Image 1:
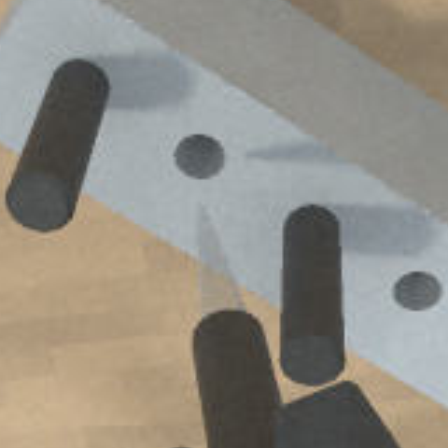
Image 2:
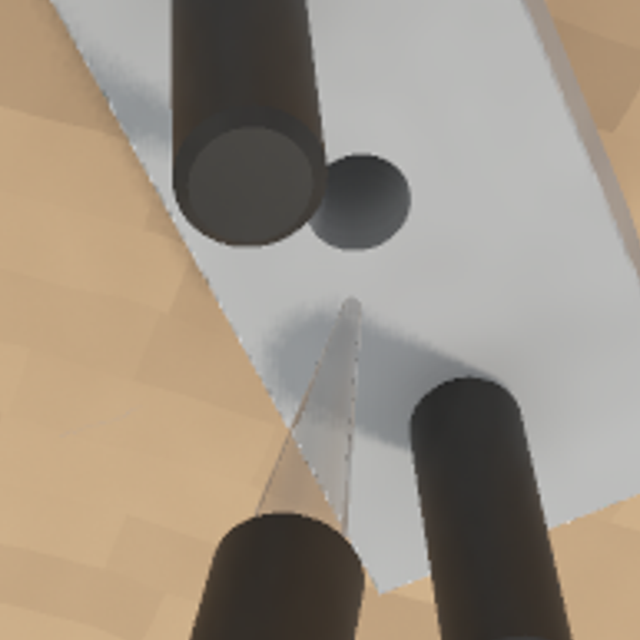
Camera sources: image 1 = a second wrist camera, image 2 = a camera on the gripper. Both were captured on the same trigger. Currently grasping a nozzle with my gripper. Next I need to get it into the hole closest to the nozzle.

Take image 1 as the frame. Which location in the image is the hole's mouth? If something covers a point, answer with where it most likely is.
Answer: [199, 157]
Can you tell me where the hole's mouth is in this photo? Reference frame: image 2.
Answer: [357, 203]
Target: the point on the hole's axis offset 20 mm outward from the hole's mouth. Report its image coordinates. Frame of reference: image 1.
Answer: [190, 220]
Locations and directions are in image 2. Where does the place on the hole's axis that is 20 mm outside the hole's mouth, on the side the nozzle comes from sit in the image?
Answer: [375, 328]
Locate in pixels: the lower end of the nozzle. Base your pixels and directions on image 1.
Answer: [201, 207]
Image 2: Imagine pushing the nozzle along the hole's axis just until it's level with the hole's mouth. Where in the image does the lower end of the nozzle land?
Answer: [338, 201]
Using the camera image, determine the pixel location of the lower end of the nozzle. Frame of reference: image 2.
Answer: [352, 305]
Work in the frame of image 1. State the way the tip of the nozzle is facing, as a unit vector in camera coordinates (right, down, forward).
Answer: [-0.10, -0.49, 0.87]
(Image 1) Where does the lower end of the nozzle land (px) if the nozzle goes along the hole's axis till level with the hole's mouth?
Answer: [208, 154]
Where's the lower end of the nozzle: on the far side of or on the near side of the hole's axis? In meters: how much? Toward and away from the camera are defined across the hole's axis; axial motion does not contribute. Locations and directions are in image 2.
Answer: 0.0005 m to the near side
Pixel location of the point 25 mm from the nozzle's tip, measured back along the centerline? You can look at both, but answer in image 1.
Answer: [218, 292]
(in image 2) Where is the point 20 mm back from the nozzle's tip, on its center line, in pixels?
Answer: [320, 440]
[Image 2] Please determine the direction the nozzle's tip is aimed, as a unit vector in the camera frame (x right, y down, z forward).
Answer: [0.21, -0.62, 0.76]
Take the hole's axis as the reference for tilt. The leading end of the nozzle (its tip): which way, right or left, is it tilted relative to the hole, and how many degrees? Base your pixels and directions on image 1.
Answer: Left, 9.3°
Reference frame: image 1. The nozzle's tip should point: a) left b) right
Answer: b
